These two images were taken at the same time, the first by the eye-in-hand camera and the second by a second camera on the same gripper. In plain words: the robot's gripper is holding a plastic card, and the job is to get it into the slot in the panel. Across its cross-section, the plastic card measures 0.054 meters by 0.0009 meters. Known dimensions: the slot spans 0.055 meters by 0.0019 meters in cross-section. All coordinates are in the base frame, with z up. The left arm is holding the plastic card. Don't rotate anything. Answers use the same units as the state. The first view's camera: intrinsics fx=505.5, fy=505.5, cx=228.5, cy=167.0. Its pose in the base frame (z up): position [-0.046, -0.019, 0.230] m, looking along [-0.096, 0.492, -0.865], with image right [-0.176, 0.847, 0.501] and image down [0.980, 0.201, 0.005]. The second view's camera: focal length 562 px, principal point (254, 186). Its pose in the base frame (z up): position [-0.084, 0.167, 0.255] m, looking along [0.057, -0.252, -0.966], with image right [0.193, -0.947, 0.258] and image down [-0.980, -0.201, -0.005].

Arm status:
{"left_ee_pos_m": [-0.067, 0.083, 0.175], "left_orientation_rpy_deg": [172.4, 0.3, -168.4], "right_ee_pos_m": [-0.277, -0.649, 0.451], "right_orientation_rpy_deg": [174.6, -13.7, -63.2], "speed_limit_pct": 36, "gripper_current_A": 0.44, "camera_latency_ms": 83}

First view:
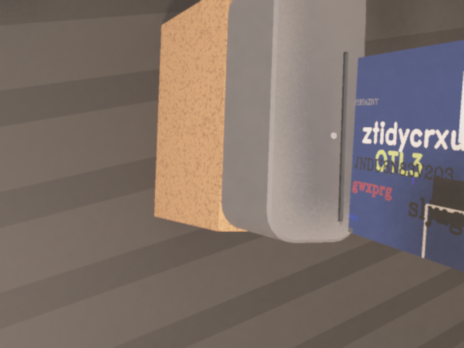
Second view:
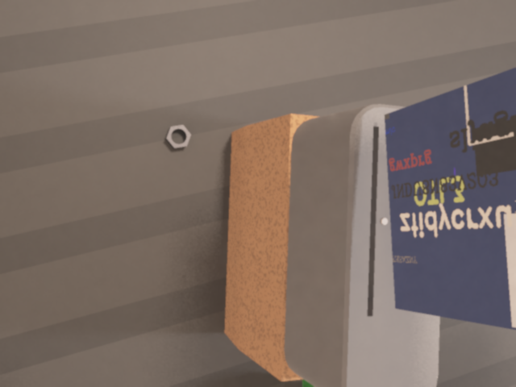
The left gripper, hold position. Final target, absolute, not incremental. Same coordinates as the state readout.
[-0.067, 0.083, 0.175]

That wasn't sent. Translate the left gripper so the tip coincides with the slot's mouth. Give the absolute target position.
[-0.071, 0.084, 0.168]
